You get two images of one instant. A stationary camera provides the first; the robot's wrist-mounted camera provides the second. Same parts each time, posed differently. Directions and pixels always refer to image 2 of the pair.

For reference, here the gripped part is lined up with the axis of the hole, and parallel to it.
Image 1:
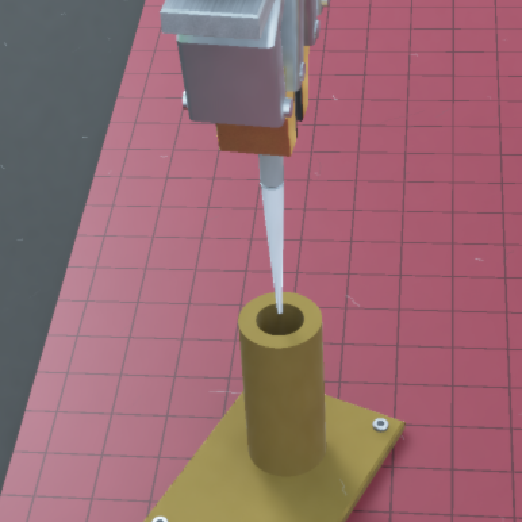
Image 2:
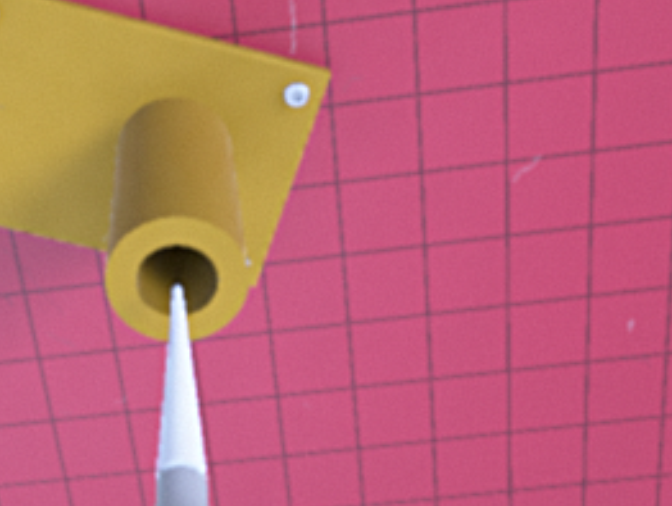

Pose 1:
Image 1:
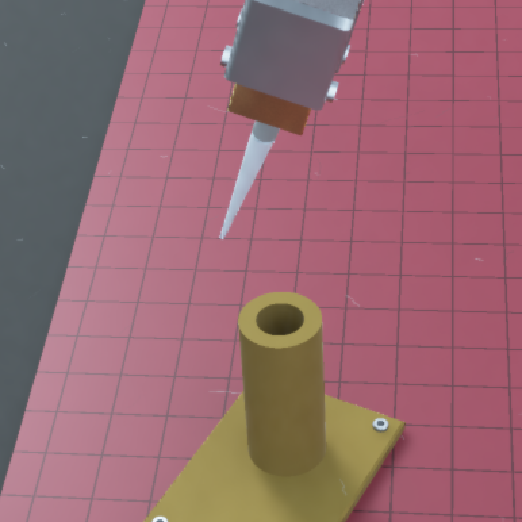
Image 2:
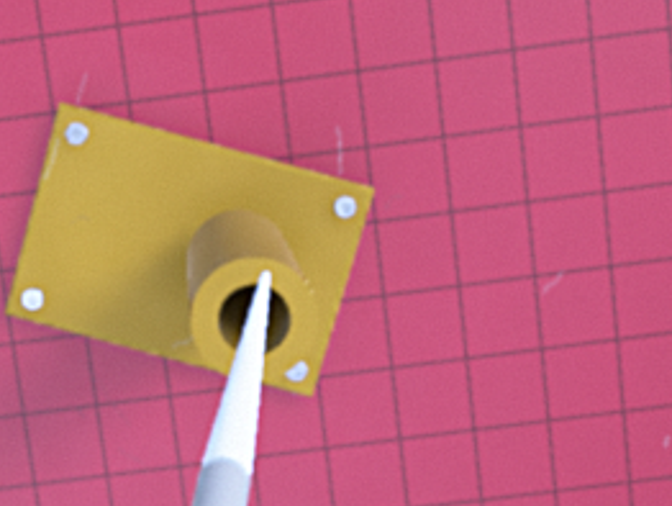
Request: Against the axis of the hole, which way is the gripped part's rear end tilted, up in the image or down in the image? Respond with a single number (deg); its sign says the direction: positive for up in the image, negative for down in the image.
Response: -20
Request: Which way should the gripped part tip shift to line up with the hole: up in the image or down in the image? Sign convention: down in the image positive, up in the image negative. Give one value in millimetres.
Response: 15
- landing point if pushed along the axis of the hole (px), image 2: (253, 240)

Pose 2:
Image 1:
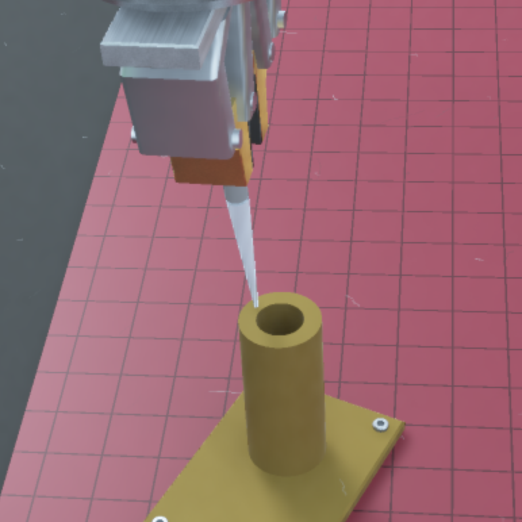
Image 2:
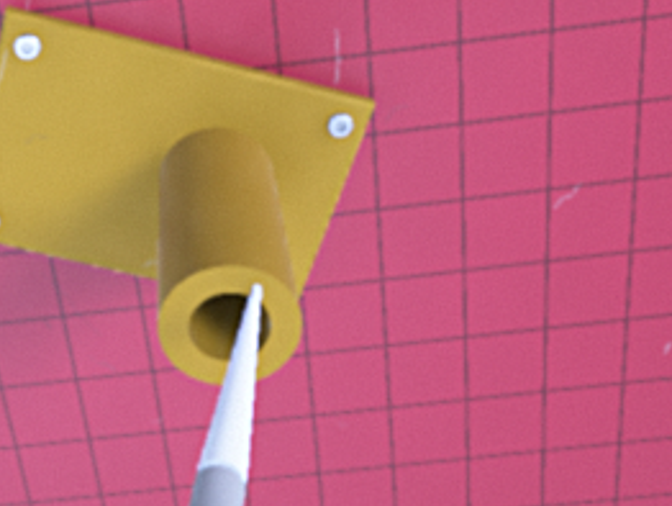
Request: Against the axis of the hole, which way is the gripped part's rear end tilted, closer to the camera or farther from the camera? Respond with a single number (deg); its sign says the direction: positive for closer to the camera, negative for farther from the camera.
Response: 2
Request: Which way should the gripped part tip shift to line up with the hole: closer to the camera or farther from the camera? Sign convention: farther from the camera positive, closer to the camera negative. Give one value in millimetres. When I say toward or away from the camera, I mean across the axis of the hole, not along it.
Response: 7
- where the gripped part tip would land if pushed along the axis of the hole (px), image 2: (256, 287)

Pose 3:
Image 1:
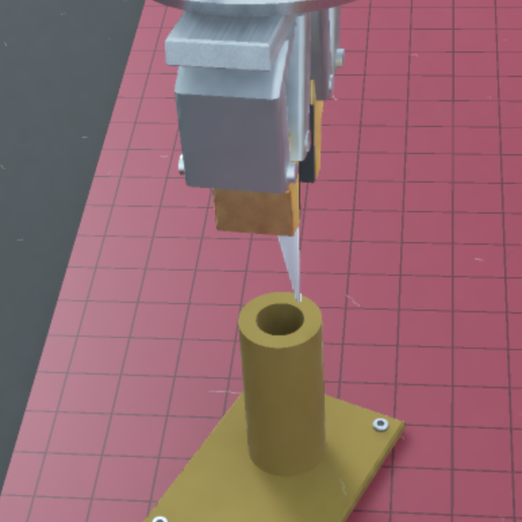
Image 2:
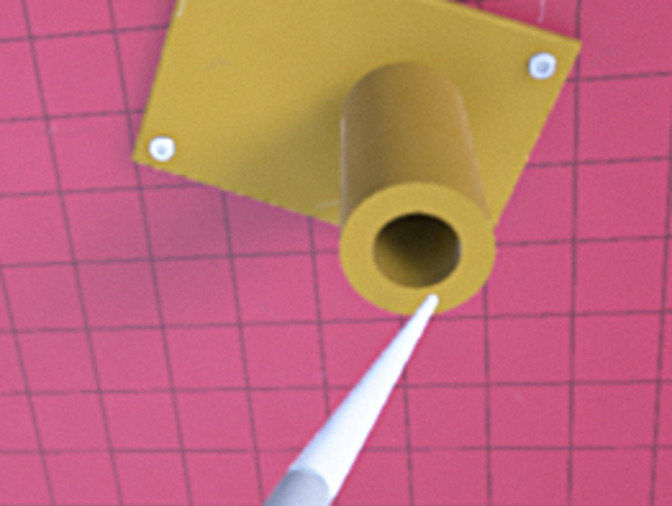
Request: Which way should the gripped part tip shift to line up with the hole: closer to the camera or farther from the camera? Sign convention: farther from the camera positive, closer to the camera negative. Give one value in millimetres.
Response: -5
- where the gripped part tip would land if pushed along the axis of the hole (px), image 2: (430, 279)
